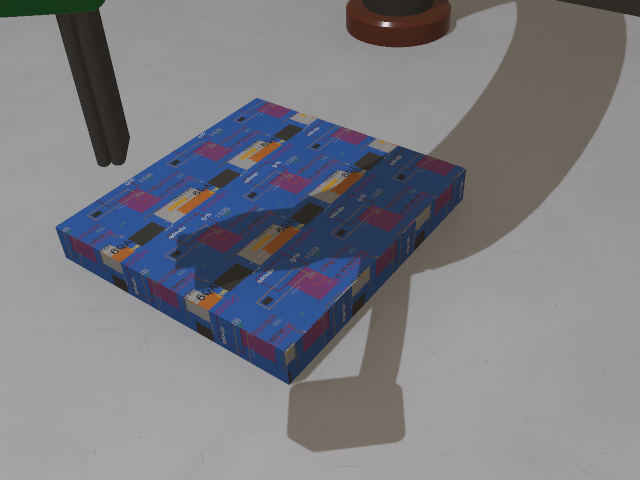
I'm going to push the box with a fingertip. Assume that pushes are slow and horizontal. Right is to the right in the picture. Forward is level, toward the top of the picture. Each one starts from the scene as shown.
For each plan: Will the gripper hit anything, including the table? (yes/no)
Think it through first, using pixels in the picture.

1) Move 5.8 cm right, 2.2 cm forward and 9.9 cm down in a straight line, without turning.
Path of the gripper's tip: [114, 151] to [278, 287]
Height above the table: 10.1 cm to 0.2 cm
After 9.4 cm, a finger hits the box at [258, 279].
Answer: yes

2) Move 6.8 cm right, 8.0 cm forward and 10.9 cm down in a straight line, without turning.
Path of the gripper's tip: [114, 151] to [302, 232]
Height above the table: 10.1 cm to -0.8 cm
After 11.0 cm, a finger hits the box at [258, 204].
Answer: yes

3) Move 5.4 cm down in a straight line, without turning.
Path of the gripper's tip: [114, 151] to [140, 252]
Height above the table: 10.1 cm to 4.8 cm
Nothing is in the way.
Answer: no

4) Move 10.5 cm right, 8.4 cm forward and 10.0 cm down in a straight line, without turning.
Path of the gripper's tip: [114, 151] to [364, 213]
Height above the table: 10.1 cm to 0.1 cm
After 13.3 cm, a finger hits the box at [320, 192].
Answer: yes
